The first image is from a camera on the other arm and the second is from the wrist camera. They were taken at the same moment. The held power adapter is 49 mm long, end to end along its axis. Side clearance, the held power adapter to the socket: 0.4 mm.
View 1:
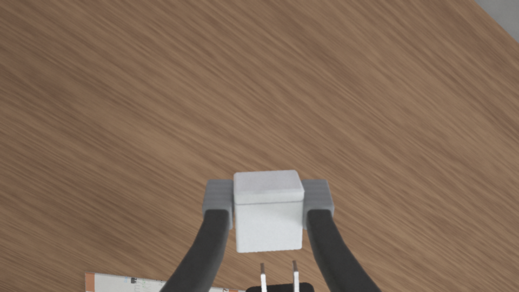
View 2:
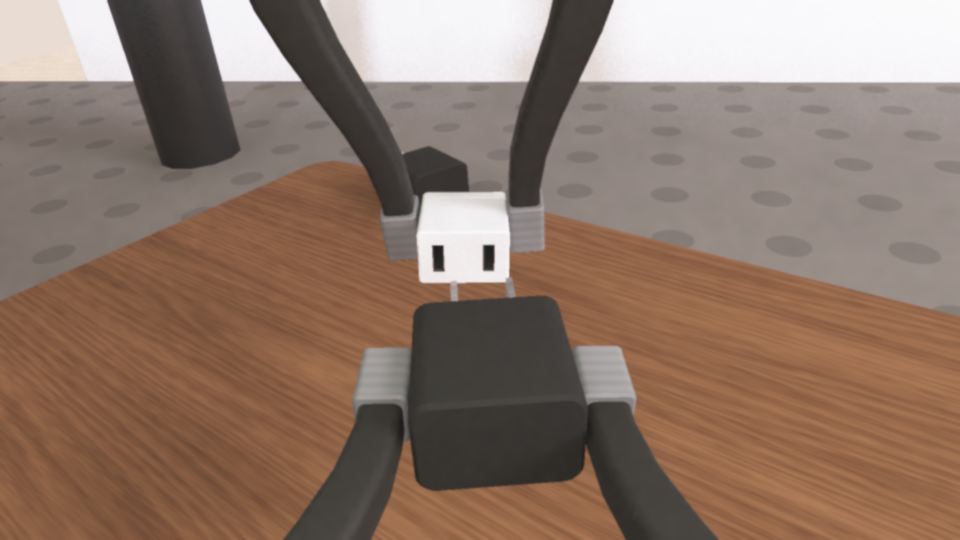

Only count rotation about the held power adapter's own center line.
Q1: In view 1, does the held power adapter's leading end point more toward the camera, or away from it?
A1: Toward
